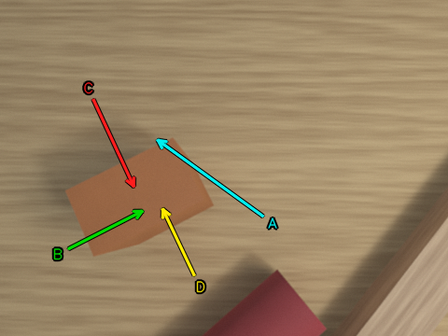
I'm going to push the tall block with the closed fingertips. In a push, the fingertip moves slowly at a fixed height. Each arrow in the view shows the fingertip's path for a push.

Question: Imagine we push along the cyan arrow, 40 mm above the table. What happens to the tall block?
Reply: It slides, and turns counterclockwise by about 60° (seen from above).
